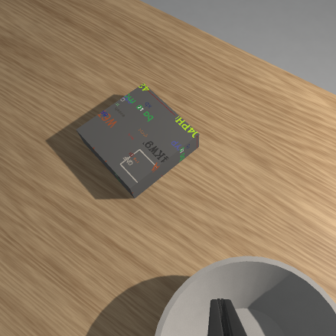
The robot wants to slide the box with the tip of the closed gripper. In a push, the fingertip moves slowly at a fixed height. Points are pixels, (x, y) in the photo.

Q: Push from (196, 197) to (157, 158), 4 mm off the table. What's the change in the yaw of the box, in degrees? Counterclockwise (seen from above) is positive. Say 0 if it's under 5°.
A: 0
